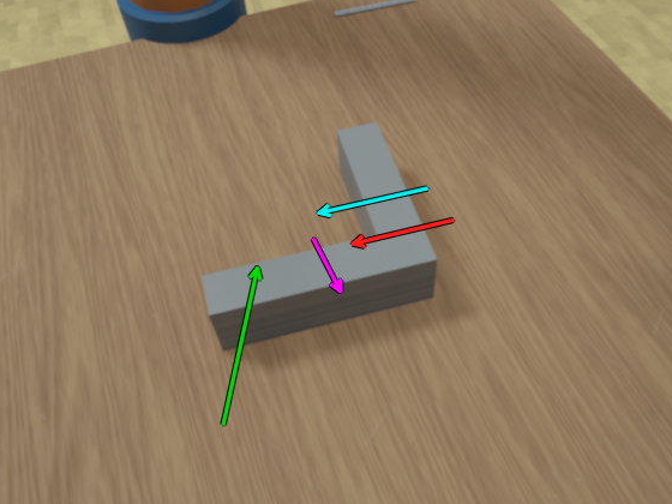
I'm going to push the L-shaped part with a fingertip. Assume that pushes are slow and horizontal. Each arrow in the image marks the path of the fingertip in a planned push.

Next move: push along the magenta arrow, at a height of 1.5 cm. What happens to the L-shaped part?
It slides, and turns counterclockwise by about 15° (seen from above).
